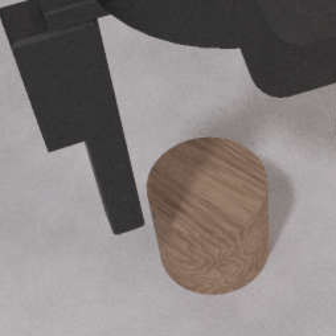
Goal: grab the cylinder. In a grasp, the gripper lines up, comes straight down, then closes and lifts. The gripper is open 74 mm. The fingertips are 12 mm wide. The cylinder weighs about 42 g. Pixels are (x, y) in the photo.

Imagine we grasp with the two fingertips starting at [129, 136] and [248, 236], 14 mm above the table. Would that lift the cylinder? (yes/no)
no
